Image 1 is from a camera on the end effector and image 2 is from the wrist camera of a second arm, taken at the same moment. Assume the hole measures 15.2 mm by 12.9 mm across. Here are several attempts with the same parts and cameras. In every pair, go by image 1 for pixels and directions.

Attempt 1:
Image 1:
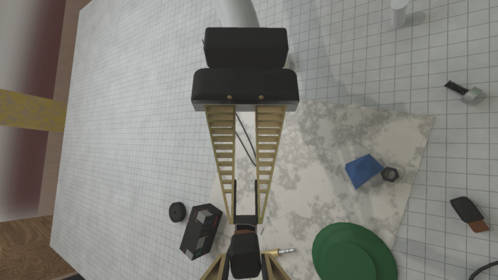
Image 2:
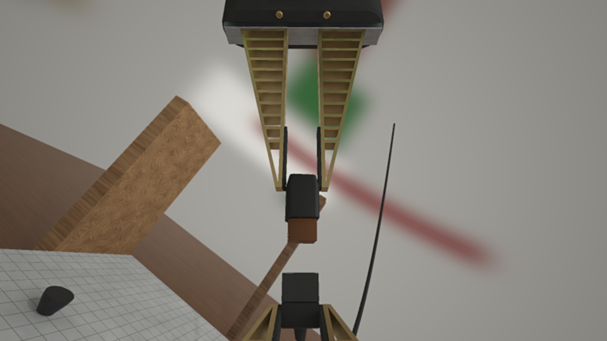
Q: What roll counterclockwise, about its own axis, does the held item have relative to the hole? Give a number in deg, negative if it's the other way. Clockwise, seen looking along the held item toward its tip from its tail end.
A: 5
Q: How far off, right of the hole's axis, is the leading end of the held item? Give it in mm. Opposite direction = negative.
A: -1
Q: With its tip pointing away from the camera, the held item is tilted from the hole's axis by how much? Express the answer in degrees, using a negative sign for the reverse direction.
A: -2
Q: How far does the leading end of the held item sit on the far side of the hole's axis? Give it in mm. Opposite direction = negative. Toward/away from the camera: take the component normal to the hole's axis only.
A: -2
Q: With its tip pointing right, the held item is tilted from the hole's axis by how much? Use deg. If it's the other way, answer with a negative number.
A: 1
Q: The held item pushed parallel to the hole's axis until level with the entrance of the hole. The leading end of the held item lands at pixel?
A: (245, 230)
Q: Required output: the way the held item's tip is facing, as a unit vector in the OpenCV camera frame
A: [0.00, 0.01, 1.00]
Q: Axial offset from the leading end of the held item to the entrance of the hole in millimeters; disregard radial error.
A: 15 mm

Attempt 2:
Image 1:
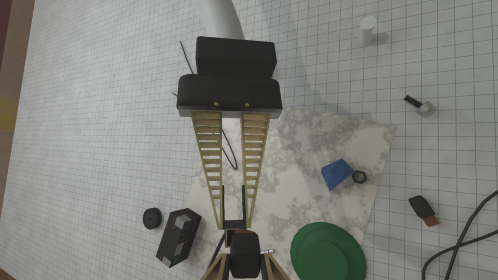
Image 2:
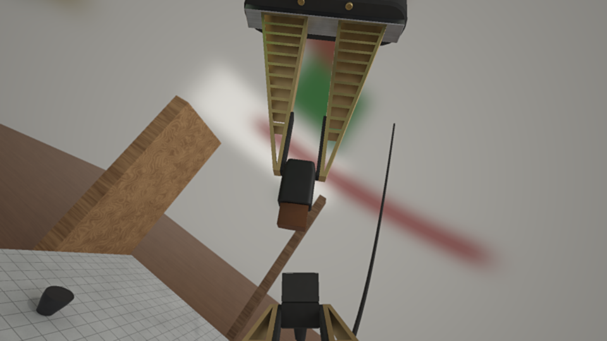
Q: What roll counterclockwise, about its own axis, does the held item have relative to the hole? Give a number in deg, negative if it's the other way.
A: 0
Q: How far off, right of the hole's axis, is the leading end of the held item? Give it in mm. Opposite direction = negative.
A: 7
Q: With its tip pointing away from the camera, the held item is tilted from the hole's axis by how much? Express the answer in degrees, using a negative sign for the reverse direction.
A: 0
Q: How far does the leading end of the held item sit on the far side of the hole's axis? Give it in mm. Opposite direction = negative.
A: -6
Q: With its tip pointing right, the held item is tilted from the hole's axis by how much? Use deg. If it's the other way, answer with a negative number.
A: 8
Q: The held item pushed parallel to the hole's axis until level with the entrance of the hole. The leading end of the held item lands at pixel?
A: (241, 228)
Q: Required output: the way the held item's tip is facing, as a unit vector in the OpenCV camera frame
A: [0.00, 0.01, 1.00]
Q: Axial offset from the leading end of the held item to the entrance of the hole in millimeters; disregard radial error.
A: 22 mm

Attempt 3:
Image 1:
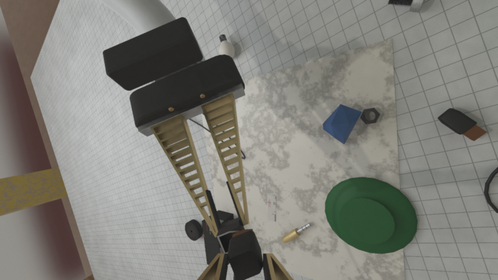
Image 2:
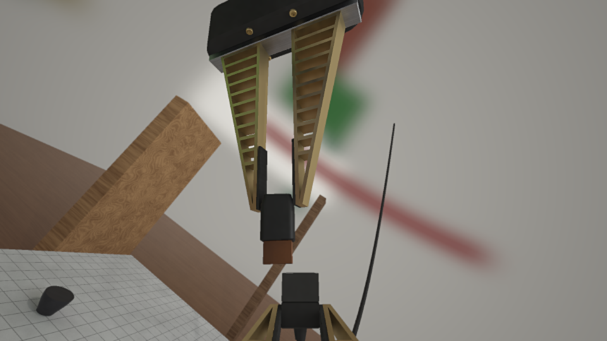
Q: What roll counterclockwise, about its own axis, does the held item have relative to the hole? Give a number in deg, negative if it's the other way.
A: -1
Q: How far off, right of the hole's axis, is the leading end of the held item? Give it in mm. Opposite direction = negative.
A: 10
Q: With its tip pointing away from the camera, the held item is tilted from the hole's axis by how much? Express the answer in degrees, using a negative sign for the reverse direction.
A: 1
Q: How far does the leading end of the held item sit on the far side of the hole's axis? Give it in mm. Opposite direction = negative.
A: -6
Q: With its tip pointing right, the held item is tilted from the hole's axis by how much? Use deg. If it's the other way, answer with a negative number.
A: -1
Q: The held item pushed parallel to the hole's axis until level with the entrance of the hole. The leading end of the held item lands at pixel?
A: (245, 235)
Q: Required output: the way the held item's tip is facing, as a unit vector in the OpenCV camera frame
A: [0.00, 0.01, 1.00]
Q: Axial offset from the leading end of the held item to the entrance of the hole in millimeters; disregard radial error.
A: 4 mm
